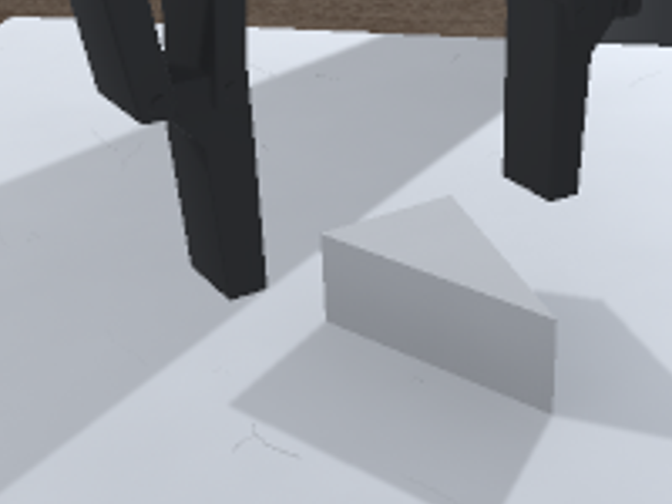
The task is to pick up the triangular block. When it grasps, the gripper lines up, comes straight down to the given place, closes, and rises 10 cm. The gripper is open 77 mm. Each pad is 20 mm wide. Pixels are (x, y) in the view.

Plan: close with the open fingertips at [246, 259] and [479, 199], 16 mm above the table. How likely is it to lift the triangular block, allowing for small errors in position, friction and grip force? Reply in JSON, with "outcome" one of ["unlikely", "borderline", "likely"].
{"outcome": "unlikely"}
